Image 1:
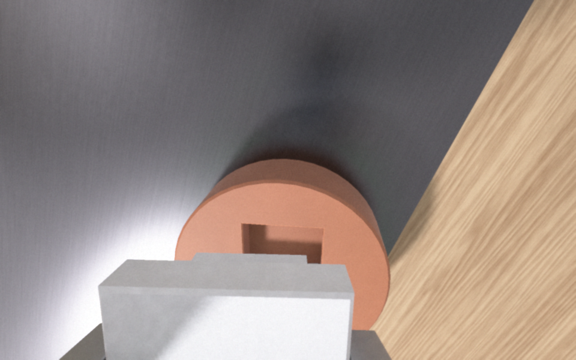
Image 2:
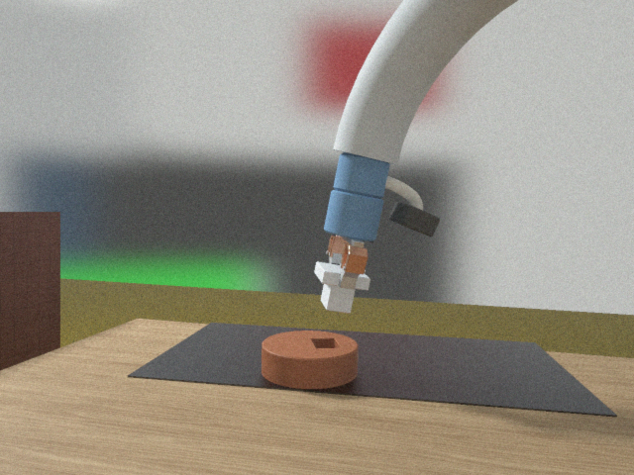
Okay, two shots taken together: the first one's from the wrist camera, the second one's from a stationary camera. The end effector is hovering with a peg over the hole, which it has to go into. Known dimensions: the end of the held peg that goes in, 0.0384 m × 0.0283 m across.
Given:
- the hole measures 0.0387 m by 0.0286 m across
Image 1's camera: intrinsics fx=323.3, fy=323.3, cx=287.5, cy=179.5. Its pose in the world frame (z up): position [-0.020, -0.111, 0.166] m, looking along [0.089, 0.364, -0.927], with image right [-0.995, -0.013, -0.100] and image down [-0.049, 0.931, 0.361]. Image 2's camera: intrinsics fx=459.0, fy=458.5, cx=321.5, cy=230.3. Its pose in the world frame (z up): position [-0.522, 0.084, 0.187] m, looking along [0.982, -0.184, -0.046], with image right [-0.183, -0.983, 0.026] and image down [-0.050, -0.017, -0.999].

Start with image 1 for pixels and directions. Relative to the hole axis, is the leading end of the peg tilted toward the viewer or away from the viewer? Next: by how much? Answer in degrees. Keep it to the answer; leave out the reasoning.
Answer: 10° away
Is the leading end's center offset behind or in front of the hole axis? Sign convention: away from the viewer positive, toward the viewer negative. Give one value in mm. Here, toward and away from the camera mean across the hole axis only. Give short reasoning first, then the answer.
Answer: Image 1: leading end at (251, 288), hole at (282, 252)
Image 2: leading end at (334, 307), hole at (325, 343)
Let g be the gap along the axis, d the offset away from image 1's camera, and s the offset to the right in image 1
s ≈ -8.6 mm
In image 1 it looks 14.8 mm out along the axis: 0.57 g + 0.82 d + 0.04 s = 14.8
In image 2 it looks 41.2 mm out along the axis: 0.96 g - 0.28 s = 41.2
Solving: g = 40.4 mm, d = -9.6 mm
Answer: -9.6
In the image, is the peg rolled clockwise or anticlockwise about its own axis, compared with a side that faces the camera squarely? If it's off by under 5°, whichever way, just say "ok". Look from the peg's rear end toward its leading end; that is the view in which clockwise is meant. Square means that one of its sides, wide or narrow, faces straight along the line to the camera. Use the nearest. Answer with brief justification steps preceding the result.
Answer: Across its leading end, its midline runs from (202, 287) to (301, 289)
Square to the camera, that would run from (202, 278) to (300, 298)
So it's rolled about 11° anticlockwise
Answer: anticlockwise
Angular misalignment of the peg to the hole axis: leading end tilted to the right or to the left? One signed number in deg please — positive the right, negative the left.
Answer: -3
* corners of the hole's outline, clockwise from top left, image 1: (242, 224), (323, 229), (320, 279), (244, 273)
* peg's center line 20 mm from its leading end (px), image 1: (243, 324)
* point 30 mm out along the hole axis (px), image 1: (273, 294)
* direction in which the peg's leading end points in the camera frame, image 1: [0.01, -0.22, 0.98]
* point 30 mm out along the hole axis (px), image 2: (326, 317)
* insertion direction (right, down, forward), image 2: [-0.03, 1.00, 0.05]
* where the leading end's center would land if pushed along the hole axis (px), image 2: (333, 341)
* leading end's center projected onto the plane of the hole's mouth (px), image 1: (269, 231)
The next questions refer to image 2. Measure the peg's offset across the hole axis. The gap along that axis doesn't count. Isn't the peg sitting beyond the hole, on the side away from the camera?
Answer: Yes
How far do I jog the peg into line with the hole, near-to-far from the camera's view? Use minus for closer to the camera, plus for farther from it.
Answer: -8.6 mm
